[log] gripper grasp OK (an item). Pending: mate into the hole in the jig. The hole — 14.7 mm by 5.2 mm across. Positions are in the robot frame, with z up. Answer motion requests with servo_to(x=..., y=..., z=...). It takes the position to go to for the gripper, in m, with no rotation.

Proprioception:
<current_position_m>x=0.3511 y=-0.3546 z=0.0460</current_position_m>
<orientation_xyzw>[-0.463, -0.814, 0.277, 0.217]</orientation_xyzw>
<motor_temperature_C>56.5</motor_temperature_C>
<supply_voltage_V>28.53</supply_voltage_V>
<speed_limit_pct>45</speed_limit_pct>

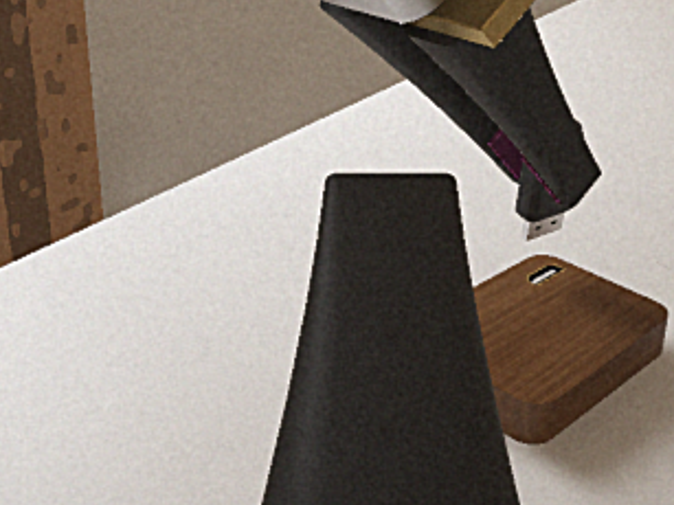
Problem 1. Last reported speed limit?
45%

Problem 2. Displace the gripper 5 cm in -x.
servo_to(x=0.3011, y=-0.3546, z=0.0460)
